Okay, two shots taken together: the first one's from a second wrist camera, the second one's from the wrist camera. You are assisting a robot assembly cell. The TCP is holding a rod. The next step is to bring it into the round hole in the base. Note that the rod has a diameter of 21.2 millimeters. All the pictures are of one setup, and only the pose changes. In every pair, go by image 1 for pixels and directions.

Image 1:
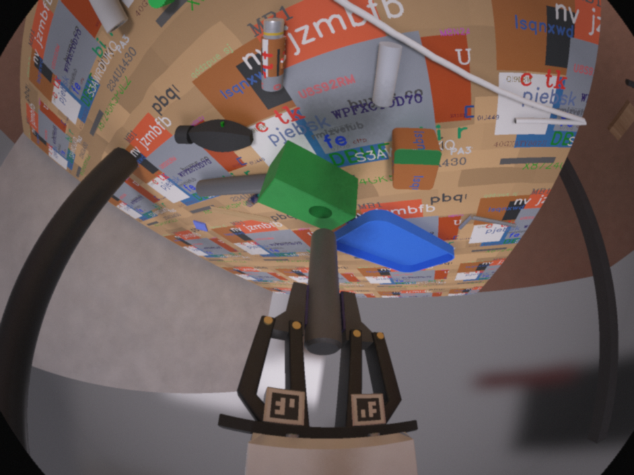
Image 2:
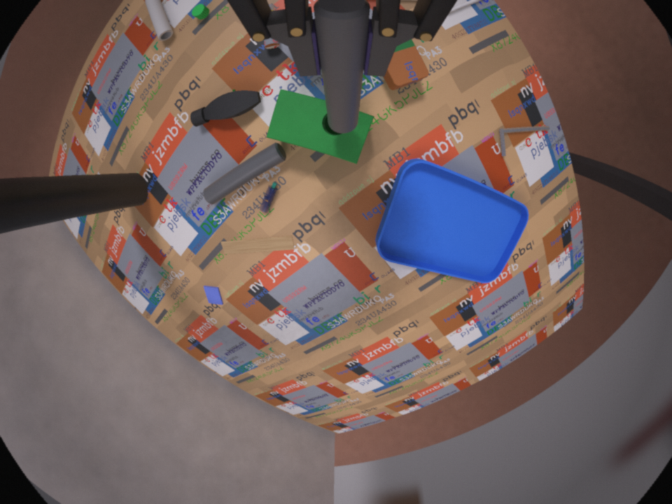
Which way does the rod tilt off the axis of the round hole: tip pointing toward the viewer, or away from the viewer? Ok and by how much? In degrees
28° away
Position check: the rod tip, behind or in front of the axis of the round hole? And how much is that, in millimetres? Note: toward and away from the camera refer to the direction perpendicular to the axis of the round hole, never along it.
1 mm behind
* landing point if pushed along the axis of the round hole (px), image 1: [327, 213]
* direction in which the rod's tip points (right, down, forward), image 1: [0.01, -0.59, 0.80]

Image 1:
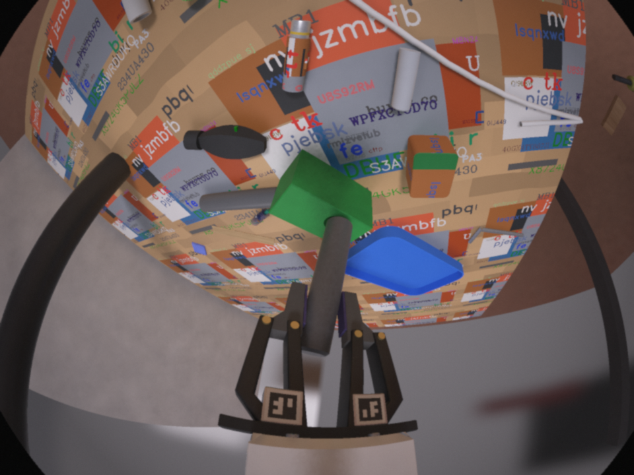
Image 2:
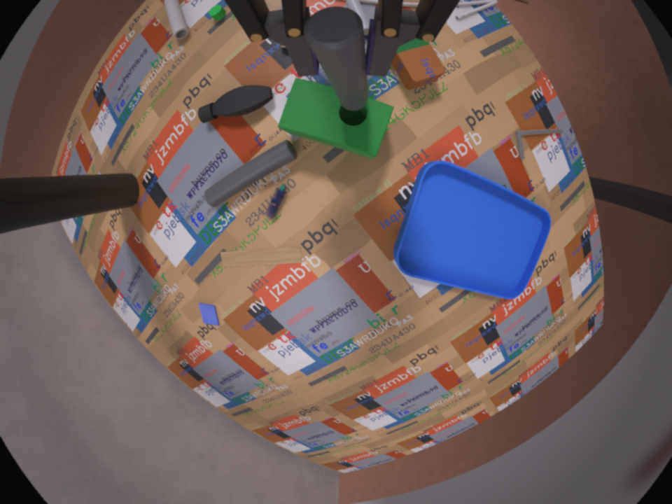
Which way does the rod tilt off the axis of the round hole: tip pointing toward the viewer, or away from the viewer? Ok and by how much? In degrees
2° away
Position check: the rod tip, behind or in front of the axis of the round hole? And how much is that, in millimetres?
10 mm in front
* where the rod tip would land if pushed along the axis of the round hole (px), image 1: [340, 217]
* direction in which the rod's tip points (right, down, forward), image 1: [0.20, -0.78, 0.59]

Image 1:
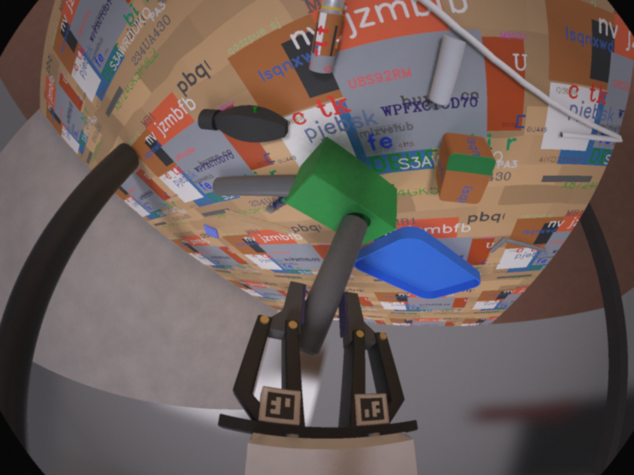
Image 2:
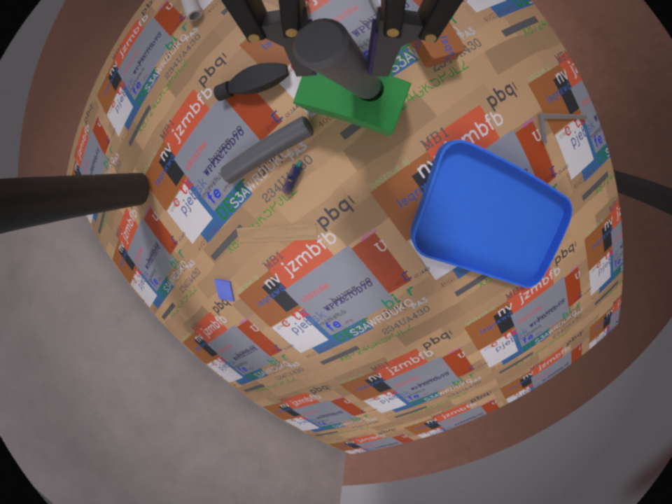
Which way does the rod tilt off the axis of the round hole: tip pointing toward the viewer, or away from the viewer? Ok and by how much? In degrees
2° toward
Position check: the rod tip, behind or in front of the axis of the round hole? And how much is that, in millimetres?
2 mm in front
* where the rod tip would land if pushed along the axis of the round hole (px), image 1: [355, 219]
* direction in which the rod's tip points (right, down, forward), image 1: [0.38, -0.80, 0.46]

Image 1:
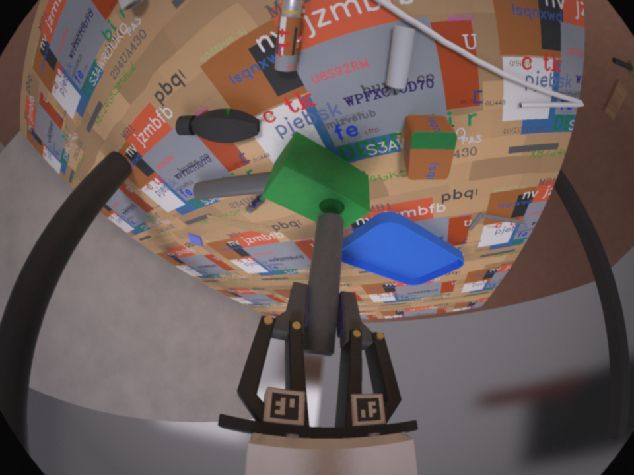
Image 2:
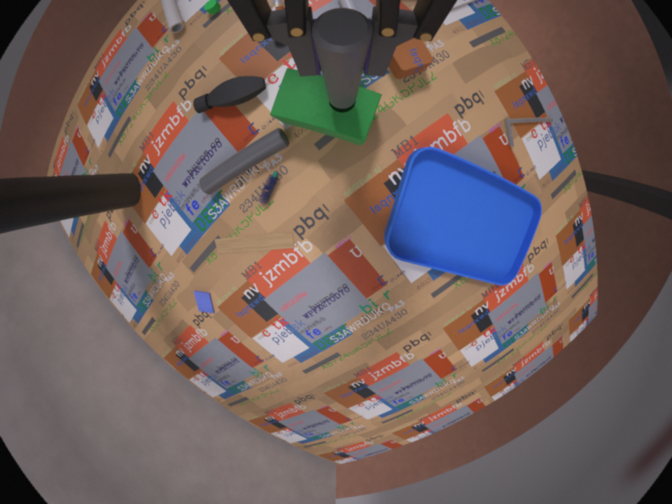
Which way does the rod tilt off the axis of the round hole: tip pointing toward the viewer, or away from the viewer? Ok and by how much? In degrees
0°
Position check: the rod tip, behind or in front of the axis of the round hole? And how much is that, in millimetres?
0 mm
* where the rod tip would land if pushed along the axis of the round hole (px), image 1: [331, 207]
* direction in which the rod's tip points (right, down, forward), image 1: [0.10, -0.83, 0.55]

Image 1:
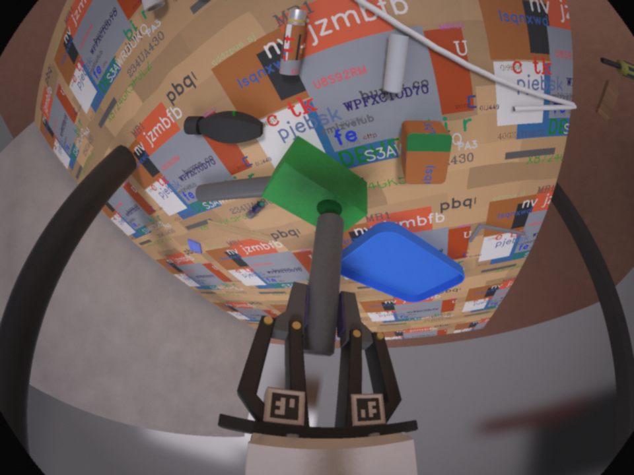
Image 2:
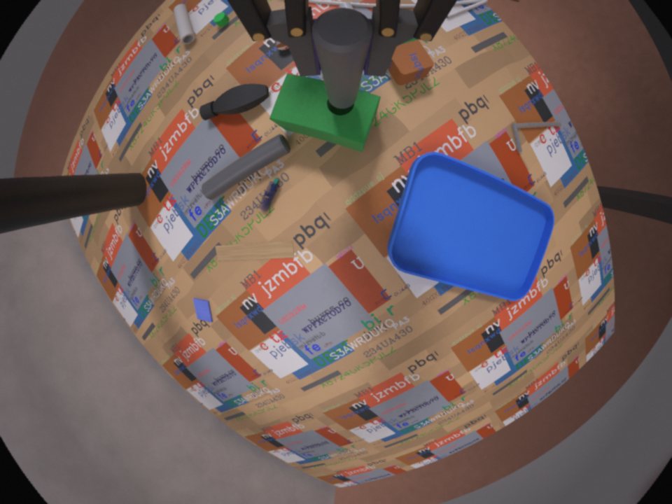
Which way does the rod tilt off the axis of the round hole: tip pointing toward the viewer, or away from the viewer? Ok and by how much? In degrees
6° toward
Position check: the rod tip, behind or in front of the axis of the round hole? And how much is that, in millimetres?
1 mm in front
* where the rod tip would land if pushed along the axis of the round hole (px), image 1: [332, 208]
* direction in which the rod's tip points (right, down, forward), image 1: [0.10, -0.83, 0.55]
